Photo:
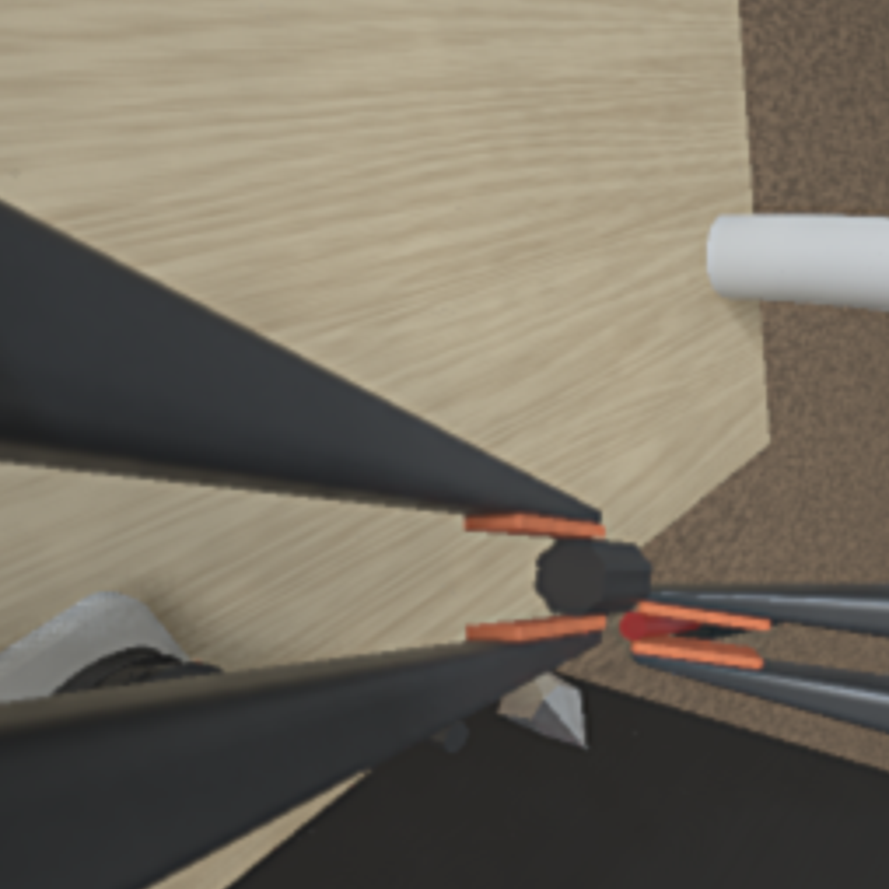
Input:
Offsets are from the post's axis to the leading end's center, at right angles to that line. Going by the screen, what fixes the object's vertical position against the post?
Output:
Bring it lower
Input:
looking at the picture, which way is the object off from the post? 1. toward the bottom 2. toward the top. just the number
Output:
2
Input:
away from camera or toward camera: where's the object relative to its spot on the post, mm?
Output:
toward camera, 4.0 mm
